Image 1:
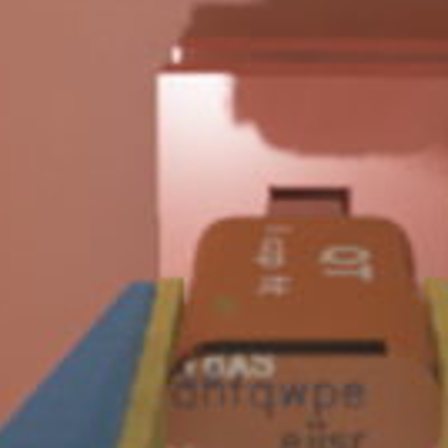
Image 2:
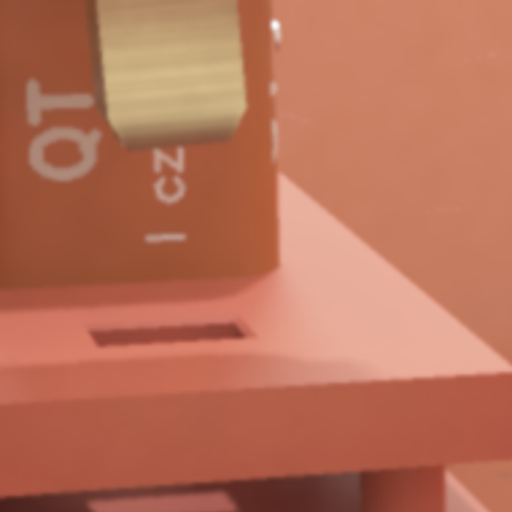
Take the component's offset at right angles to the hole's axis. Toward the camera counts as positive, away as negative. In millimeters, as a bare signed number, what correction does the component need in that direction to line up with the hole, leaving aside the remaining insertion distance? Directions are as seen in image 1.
-4.8
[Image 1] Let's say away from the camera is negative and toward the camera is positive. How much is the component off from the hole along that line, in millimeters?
+4.8 mm
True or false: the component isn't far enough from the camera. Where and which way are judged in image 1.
True
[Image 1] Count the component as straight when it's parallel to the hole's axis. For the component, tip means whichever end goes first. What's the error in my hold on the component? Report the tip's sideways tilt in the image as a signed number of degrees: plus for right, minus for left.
-3°
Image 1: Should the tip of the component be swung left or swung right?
It should be swung right.
